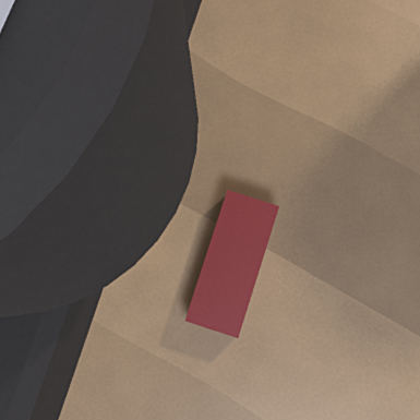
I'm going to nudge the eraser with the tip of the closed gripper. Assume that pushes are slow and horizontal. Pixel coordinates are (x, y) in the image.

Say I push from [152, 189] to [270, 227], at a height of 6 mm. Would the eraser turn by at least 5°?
Yes
